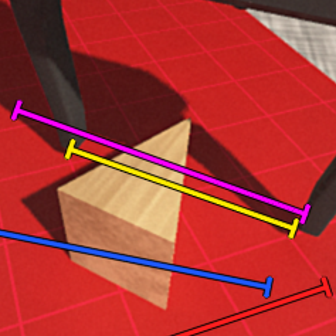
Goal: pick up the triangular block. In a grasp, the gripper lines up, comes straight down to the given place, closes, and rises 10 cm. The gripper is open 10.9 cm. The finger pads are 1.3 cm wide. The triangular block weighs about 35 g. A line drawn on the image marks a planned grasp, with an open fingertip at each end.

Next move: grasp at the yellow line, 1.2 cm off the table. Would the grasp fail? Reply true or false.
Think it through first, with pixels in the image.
Open fingertips: (70, 149) and (293, 228)
Way in: clear.
The fingers overlap it by 3.2 cm from their tips.
Width at the pads: 1.0 cm
Once gripped, the pads press on it about 20° from head-on.
Weight: about 35 g
Center of mass: (141, 216), 3.0 cm horizontally from the middle of where it's gripped
The pads can hold that.
Answer: false
